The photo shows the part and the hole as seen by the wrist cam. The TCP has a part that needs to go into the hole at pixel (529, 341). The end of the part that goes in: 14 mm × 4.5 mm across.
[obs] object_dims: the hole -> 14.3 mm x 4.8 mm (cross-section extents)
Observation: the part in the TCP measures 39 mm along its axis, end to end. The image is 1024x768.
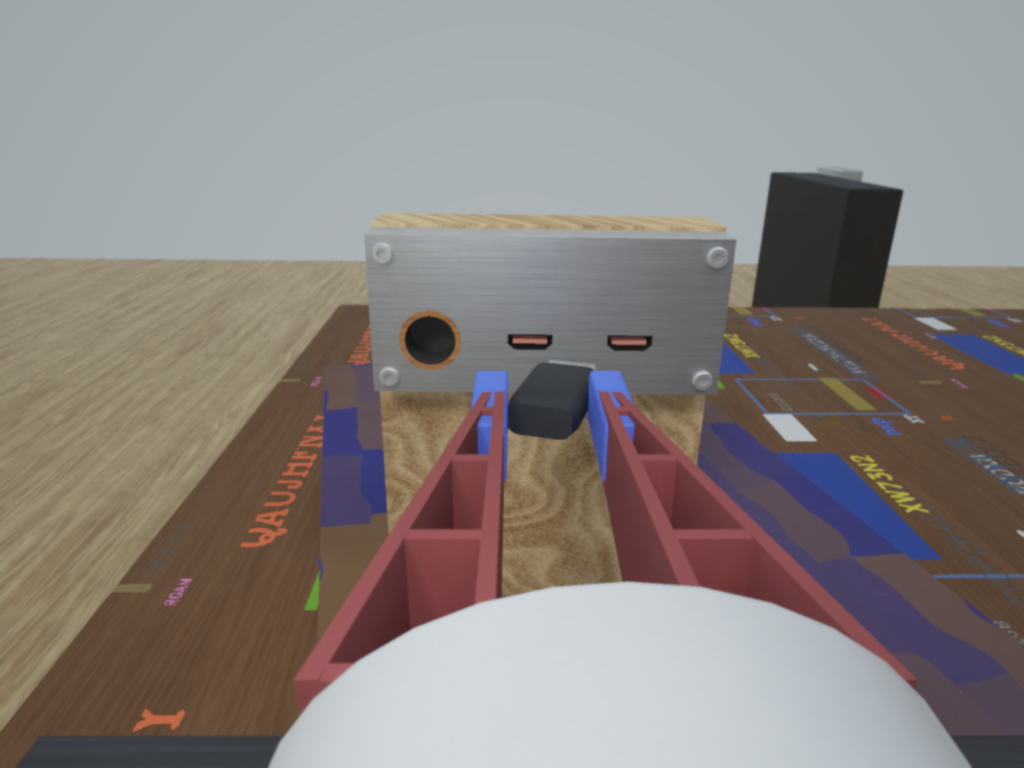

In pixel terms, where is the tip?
(572, 368)
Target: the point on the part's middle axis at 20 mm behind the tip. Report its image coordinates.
(556, 393)
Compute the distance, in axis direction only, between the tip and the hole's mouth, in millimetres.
22.0
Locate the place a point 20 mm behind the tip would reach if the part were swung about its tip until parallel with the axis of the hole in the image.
(578, 393)
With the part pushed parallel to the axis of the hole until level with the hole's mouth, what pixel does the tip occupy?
(567, 345)
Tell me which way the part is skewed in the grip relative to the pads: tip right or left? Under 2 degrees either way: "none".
right
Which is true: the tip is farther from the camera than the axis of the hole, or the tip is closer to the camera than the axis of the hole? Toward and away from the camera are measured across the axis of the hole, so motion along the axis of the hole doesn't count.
farther
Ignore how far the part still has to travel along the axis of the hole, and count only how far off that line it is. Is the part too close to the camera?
No.
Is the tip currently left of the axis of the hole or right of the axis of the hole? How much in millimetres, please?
11.9 mm right
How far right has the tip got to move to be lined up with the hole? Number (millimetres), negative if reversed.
-11.9
